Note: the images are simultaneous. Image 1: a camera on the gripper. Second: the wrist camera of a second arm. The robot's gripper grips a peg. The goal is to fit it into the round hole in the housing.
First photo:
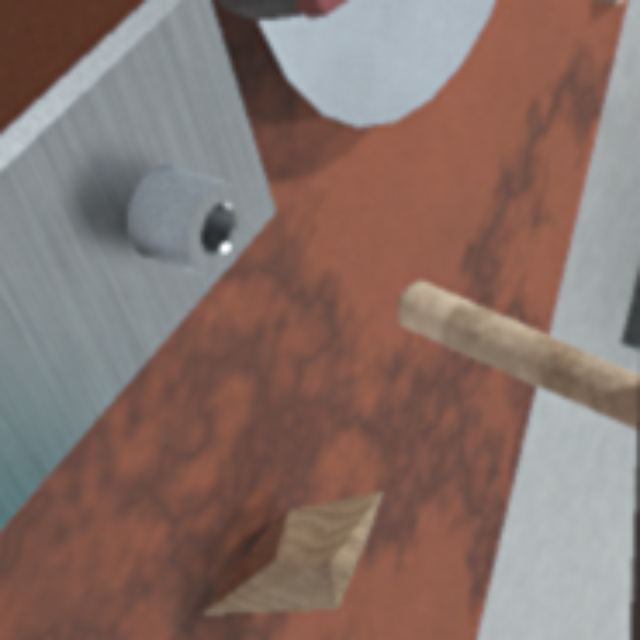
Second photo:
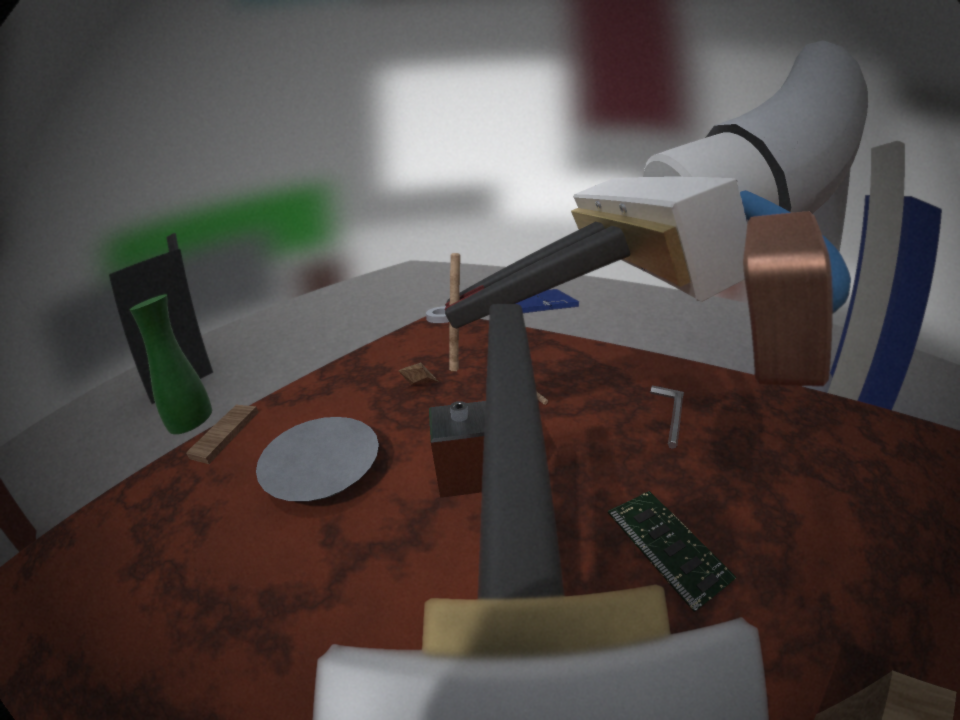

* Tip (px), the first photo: (406, 301)
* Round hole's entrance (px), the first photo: (219, 230)
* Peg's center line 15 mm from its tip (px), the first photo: (533, 356)
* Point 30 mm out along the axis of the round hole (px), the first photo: (474, 306)
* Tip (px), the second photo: (453, 370)
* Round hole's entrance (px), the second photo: (458, 405)
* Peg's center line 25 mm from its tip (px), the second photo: (454, 327)
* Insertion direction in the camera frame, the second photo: [0.04, 0.90, 0.44]
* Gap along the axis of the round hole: 0.0214 m
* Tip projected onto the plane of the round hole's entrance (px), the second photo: (457, 403)
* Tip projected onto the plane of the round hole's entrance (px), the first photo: (230, 248)
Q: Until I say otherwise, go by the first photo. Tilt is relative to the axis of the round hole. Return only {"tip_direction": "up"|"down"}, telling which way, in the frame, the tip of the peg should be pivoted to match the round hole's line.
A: {"tip_direction": "down"}
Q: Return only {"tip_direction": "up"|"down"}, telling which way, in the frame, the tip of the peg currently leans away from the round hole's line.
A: {"tip_direction": "up"}
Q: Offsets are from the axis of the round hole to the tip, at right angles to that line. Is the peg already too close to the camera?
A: No
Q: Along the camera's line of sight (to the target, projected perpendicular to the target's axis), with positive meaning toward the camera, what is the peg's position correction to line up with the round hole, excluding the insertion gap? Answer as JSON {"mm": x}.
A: {"mm": 2.9}
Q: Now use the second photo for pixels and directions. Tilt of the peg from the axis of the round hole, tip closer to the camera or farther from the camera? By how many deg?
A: 4° closer
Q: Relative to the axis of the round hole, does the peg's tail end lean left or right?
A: Right
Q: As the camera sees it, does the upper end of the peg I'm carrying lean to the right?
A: Yes
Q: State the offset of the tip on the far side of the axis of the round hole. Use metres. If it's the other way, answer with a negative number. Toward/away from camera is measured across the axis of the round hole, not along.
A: 0.0031
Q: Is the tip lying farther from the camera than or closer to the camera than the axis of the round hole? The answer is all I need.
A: Farther
